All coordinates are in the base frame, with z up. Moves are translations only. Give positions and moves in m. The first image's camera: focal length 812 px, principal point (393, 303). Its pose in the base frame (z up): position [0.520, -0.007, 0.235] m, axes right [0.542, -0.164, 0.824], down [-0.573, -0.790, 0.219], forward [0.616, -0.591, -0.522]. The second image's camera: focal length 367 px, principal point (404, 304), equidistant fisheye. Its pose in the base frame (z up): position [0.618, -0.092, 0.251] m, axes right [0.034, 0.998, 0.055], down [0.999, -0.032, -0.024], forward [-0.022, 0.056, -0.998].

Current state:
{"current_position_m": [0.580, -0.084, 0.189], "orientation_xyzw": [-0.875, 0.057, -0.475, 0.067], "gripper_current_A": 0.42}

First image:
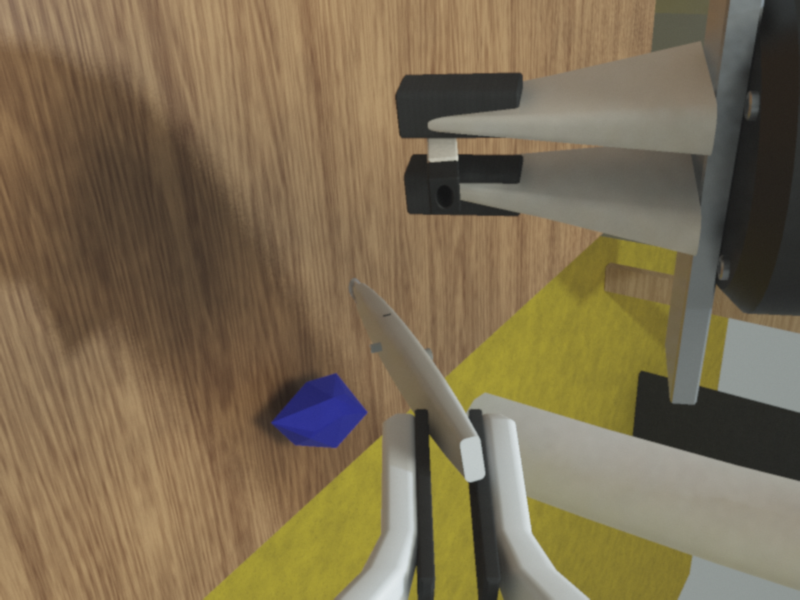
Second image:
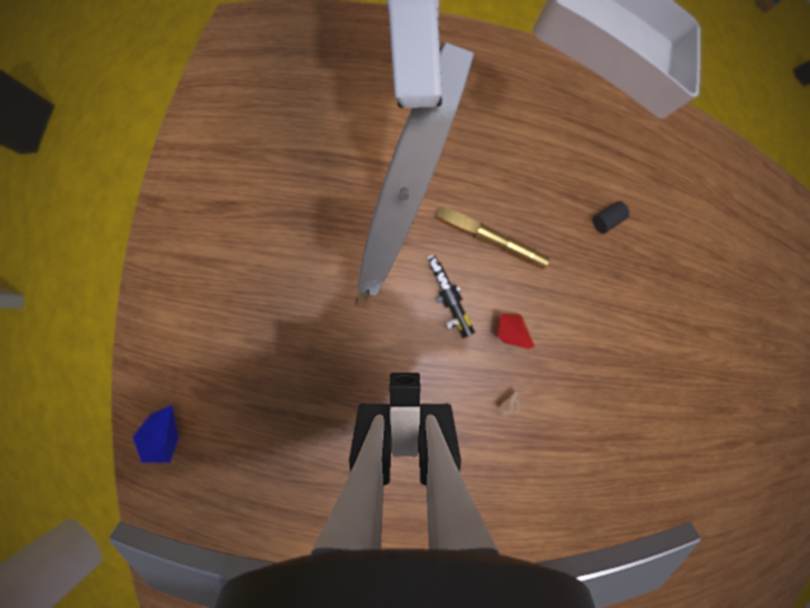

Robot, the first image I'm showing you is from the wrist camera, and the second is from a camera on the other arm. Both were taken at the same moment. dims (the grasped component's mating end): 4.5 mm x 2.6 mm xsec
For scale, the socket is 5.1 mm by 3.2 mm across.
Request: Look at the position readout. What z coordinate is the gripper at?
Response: 0.189 m
